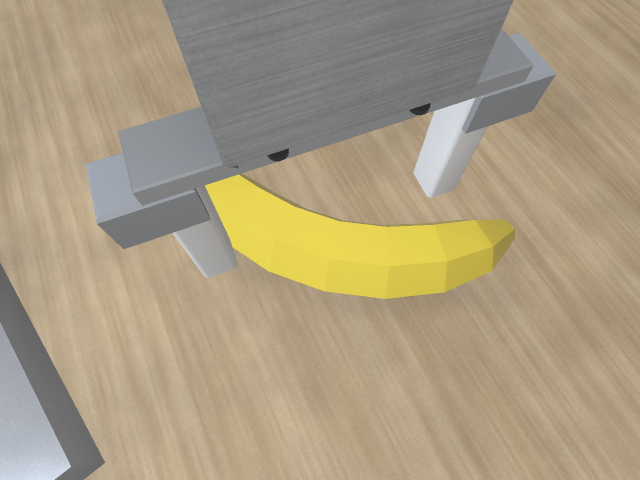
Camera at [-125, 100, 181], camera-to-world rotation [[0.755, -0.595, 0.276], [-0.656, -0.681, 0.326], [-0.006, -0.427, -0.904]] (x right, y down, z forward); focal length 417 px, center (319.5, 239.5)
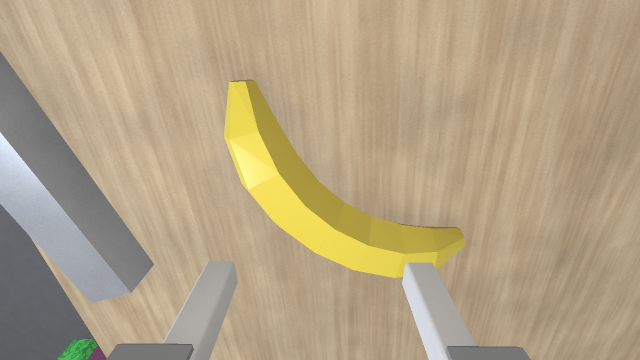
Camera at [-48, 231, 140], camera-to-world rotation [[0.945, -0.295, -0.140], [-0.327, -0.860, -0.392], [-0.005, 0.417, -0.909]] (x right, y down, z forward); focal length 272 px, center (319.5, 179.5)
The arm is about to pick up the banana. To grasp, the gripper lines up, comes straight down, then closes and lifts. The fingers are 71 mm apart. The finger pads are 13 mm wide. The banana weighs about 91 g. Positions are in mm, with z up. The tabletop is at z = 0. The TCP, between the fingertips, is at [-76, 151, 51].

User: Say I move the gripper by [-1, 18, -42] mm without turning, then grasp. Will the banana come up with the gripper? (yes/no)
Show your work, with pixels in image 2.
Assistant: Open fingertips: [241, 192] and [372, 193]
Their height above the table: 9 mm
Way in: clear.
The fingers overlap it by 21 mm from their tips.
Width at the pads: 55 mm
Once gripped, the pads press on it head-on.
Weight: about 91 g
Center of mass: [333, 212], 20 mm horizontally from the middle of where it's gripped
The pads can hold that.
Answer: yes

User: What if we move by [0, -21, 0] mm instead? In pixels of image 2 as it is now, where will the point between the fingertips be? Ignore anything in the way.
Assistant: [335, 307]

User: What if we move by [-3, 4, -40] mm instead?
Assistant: [313, 217]

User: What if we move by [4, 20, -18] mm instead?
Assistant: [314, 210]

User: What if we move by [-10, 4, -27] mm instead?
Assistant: [298, 235]

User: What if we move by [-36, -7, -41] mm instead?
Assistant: [265, 246]

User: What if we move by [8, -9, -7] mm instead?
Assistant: [343, 272]

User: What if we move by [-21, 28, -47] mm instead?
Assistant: [267, 184]

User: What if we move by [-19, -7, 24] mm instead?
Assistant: [277, 348]
